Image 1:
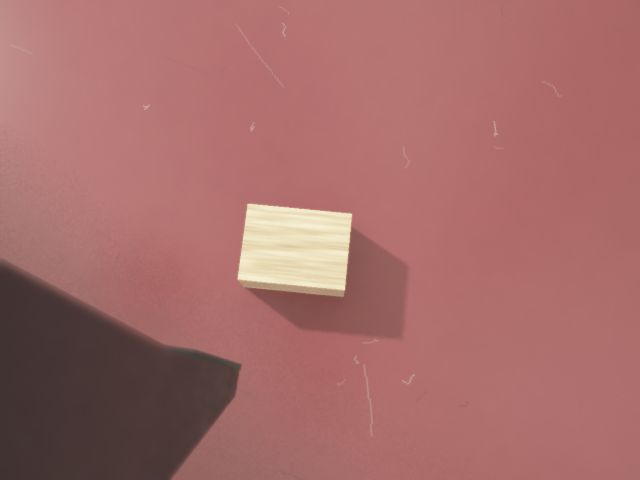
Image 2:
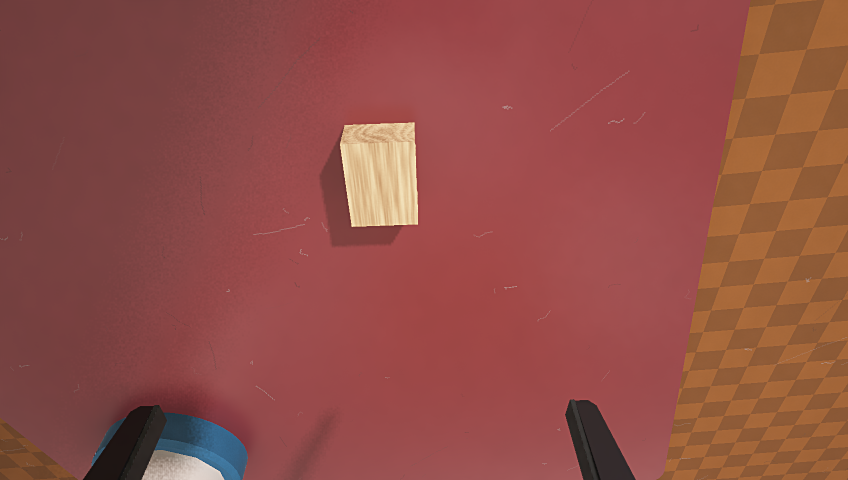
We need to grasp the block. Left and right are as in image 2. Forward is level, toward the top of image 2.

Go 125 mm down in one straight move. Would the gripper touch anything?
Yes
